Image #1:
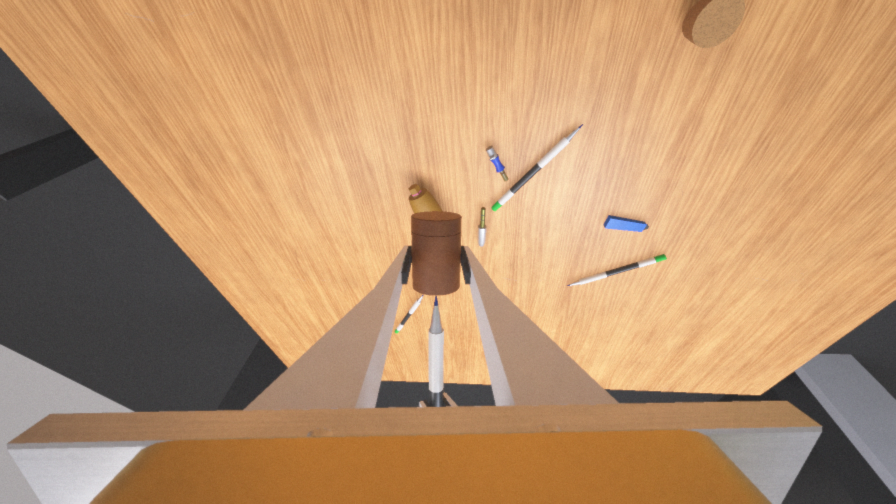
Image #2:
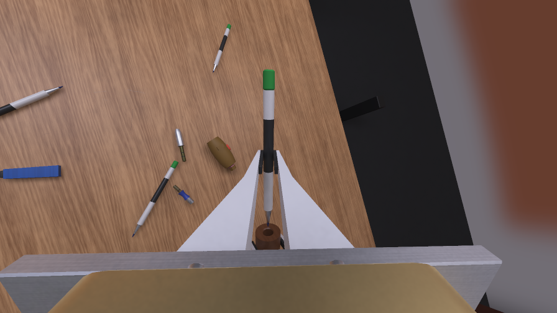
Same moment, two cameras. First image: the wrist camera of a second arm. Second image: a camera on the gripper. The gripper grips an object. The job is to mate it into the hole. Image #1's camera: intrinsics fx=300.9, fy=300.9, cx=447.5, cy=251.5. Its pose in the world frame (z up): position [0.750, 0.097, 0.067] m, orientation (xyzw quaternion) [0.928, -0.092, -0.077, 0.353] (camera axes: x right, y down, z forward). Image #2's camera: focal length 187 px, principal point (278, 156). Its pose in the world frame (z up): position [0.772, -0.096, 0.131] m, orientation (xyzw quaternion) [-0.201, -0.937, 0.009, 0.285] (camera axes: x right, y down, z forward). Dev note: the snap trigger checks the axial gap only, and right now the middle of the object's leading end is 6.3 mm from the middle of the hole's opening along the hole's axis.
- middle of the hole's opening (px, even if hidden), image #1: (436, 285)
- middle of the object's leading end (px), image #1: (436, 296)
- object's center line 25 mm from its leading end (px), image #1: (436, 337)
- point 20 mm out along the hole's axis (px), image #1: (436, 319)
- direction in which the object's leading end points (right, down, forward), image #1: [0.01, -0.95, -0.30]
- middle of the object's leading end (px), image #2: (268, 226)
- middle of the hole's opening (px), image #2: (268, 231)
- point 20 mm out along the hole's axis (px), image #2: (268, 214)
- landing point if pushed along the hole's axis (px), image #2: (267, 231)
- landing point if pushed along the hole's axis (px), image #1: (436, 285)
